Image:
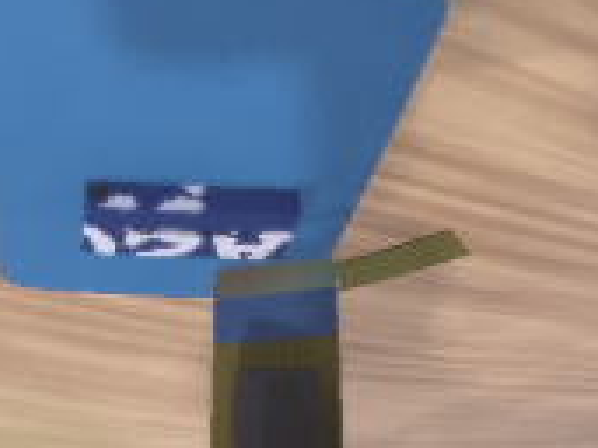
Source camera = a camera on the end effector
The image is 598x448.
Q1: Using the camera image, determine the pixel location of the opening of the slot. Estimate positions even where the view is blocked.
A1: (188, 234)

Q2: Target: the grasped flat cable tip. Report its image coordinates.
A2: (274, 265)

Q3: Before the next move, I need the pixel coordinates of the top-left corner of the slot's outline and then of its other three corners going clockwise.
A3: (124, 228), (253, 233), (251, 239), (123, 234)

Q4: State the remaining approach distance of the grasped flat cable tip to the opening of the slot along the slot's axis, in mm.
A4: 2 mm

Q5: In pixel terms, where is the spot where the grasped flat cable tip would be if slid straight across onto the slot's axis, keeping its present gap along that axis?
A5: (189, 248)

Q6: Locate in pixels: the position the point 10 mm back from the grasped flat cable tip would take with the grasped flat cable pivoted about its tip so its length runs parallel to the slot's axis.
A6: (280, 338)

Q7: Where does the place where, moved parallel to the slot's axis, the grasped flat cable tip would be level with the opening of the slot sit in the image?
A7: (273, 251)

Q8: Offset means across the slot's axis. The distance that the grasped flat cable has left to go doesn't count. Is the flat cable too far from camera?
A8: Yes

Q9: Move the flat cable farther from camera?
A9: No

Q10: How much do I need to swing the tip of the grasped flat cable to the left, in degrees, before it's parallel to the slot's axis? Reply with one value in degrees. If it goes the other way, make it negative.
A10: 3.1

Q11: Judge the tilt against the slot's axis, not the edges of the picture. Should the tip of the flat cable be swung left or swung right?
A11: It should be swung left.

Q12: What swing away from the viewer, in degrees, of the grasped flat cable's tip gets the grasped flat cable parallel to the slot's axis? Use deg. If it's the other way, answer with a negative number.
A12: 2.6

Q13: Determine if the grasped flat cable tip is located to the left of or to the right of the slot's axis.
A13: right

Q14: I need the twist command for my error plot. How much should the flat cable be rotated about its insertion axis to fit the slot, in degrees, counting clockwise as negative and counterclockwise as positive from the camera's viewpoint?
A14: -21.7°

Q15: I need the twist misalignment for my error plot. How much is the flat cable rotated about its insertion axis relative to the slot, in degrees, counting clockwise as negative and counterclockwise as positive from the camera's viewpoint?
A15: 21.7°
